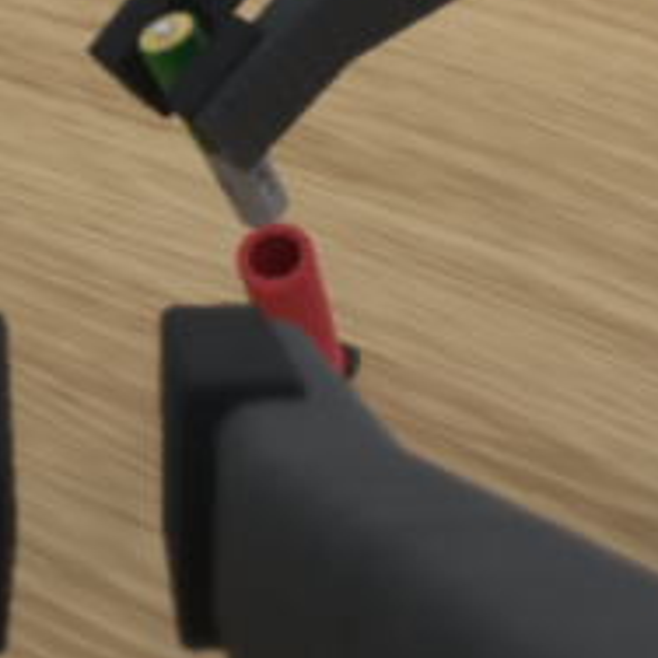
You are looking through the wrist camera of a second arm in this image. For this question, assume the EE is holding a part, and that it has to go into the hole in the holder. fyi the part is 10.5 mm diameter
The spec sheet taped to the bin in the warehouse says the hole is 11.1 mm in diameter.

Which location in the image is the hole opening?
(274, 255)
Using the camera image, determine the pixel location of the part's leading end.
(264, 208)
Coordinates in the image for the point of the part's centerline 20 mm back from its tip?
(222, 133)
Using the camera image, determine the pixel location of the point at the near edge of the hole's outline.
(281, 277)
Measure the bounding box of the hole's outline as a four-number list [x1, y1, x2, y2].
[247, 232, 301, 279]
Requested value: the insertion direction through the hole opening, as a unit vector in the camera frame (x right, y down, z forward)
[0.30, 0.38, 0.88]
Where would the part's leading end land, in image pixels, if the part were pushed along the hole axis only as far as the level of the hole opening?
(280, 260)
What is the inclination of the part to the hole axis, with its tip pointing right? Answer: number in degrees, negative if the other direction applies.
8
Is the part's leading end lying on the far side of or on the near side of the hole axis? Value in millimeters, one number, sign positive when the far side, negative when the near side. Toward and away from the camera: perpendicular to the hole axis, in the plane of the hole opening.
-1.6
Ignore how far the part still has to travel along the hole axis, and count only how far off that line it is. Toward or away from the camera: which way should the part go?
Away from the camera
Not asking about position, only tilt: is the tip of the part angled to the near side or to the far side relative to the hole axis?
Near side
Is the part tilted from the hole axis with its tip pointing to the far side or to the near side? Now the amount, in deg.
16 degrees to the near side
